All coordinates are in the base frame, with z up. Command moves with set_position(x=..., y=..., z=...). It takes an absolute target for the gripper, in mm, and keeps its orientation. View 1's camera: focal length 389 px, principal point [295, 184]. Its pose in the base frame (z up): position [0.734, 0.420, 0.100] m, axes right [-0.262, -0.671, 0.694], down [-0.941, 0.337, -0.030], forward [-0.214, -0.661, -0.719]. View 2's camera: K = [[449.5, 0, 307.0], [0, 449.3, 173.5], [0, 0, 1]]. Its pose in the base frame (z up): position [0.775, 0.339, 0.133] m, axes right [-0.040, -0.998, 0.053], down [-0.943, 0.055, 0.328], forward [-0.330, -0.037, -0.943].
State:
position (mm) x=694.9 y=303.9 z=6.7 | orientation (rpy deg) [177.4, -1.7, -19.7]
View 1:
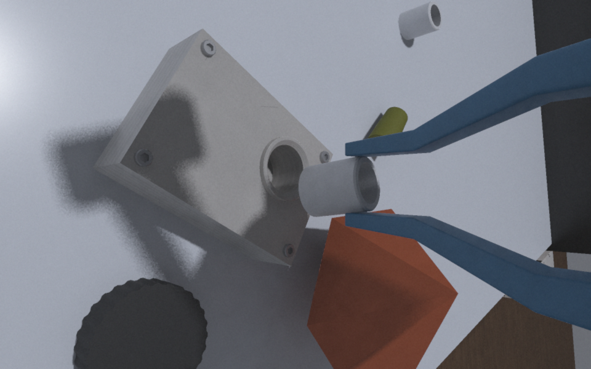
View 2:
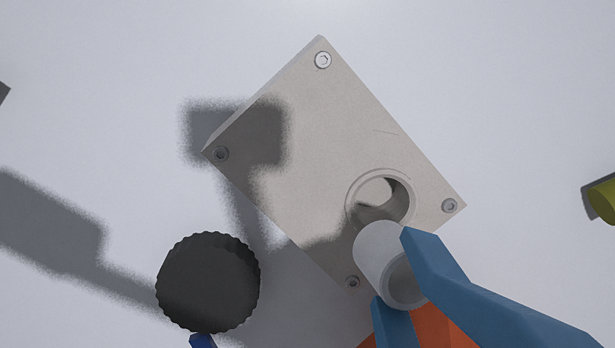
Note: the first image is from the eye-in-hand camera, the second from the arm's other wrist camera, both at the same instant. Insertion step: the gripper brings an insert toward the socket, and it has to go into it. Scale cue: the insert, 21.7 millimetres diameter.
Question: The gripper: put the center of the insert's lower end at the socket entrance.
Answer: set_position(x=704.6, y=299.8, z=-9.0)
